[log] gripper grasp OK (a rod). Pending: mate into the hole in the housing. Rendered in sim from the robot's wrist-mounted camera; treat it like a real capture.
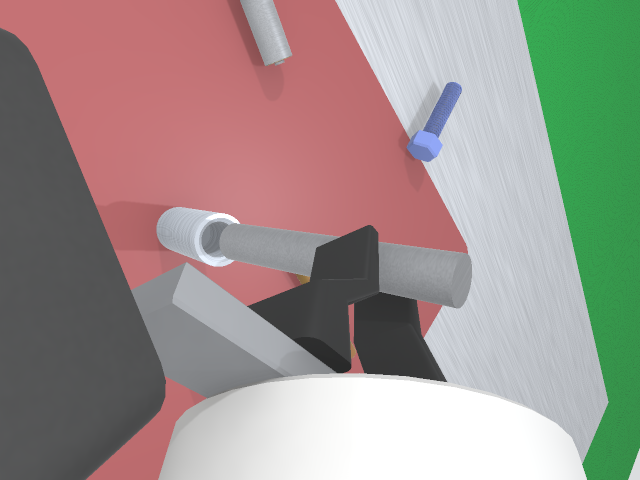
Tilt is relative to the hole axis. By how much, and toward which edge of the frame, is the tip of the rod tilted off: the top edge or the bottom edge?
3° toward the bottom edge
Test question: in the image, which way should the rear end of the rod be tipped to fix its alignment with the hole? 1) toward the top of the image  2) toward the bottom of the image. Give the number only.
2
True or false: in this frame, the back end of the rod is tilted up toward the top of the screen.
True
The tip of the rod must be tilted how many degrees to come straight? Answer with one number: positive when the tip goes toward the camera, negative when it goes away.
-12°
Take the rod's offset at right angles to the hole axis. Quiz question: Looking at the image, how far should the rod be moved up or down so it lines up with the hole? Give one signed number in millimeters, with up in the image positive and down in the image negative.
-0.8 mm
